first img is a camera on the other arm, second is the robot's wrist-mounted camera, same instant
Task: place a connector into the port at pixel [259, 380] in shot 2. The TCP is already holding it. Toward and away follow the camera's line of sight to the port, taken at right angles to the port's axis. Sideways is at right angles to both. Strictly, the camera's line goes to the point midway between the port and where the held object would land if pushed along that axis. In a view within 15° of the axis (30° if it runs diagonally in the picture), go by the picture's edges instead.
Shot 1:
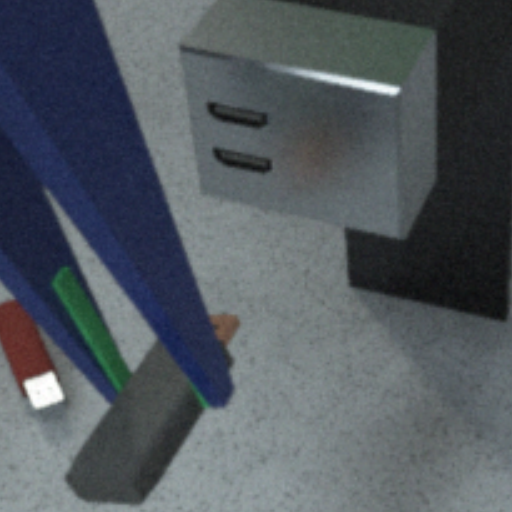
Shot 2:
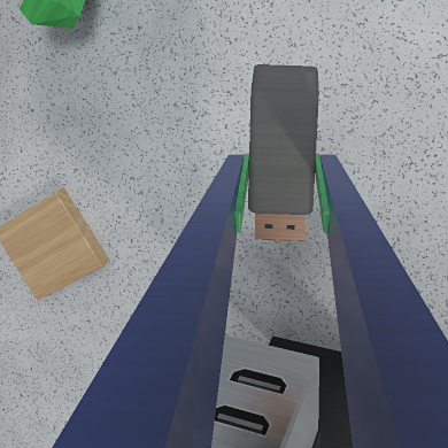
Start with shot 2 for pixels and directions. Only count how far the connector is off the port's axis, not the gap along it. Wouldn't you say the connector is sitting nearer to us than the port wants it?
No
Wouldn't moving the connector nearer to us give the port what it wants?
Yes
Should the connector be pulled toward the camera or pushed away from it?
pulled
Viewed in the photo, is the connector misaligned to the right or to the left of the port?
Right
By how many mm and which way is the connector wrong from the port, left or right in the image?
5.7 mm right
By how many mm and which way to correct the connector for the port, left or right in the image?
5.7 mm left
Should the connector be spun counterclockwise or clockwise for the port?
Clockwise
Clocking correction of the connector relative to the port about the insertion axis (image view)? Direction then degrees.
CW 19 deg
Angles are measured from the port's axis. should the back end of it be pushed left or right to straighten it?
left
